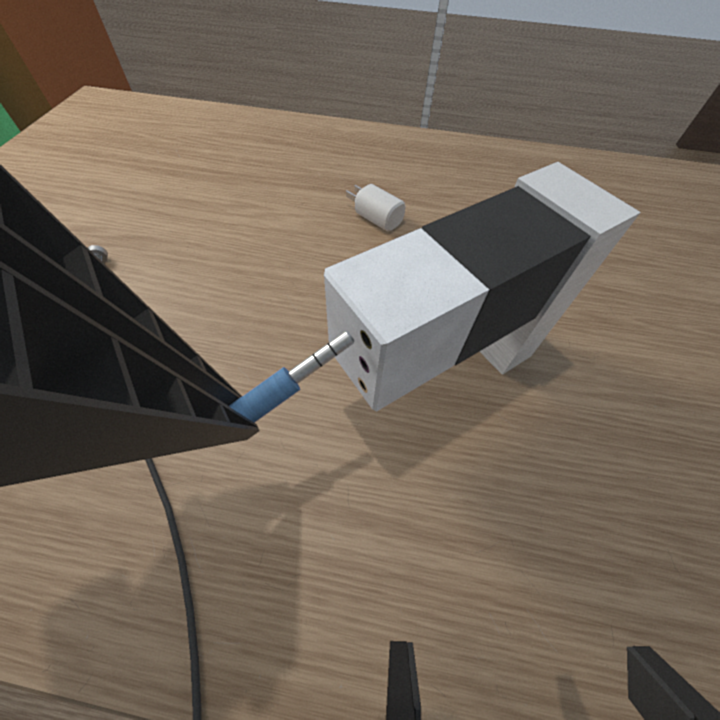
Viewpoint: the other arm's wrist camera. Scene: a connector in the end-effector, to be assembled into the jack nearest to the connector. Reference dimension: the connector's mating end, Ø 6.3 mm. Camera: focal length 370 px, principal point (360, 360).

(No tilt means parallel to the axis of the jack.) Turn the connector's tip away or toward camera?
away
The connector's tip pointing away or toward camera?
toward
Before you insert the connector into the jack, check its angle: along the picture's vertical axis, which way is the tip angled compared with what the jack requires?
Up
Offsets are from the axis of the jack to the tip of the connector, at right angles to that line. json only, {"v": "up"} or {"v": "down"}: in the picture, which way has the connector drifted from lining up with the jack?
{"v": "up"}
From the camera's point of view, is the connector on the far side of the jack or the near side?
The far side
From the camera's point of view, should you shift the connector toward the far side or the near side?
The near side
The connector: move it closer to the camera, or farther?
Closer
